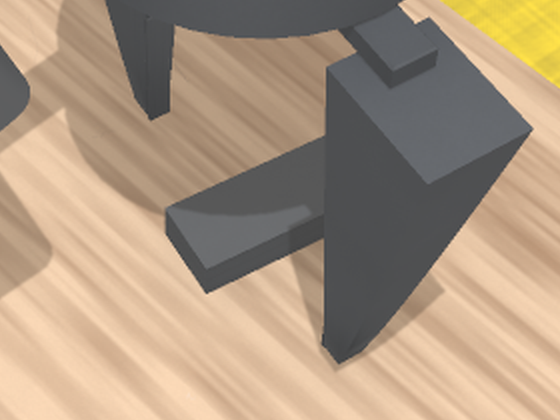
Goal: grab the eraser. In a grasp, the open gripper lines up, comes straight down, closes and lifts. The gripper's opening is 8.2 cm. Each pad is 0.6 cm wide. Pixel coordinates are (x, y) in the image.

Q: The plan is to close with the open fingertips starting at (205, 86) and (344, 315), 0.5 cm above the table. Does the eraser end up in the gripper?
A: Yes.
